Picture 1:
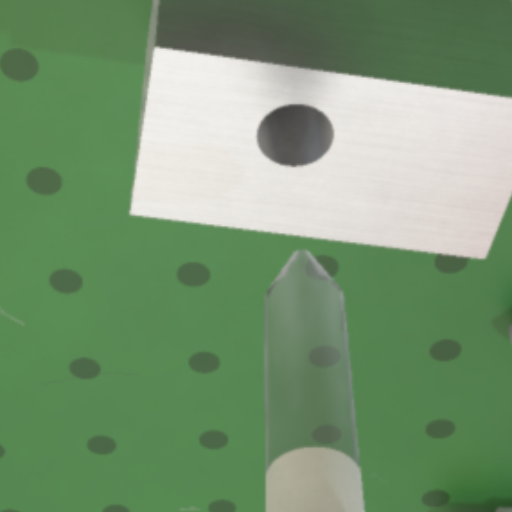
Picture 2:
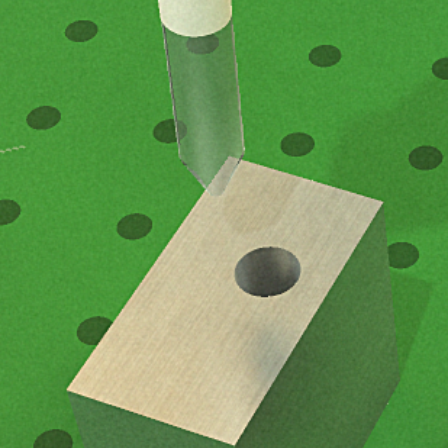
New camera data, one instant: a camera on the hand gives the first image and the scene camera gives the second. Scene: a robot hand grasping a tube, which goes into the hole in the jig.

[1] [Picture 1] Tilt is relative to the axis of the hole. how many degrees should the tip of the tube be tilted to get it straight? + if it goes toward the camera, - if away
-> +3°
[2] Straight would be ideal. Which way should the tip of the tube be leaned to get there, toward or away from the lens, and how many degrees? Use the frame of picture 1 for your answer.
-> Toward the lens, 3°
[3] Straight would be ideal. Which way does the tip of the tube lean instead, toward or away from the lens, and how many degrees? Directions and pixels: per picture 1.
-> Away from the lens, 3°
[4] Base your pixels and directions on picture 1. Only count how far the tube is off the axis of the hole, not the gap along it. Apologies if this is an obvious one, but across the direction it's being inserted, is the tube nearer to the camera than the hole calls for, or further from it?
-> further
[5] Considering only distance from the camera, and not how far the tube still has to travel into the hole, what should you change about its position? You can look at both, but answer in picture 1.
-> Move it closer to the camera
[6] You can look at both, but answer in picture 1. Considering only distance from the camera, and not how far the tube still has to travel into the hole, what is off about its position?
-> It is too far from the camera
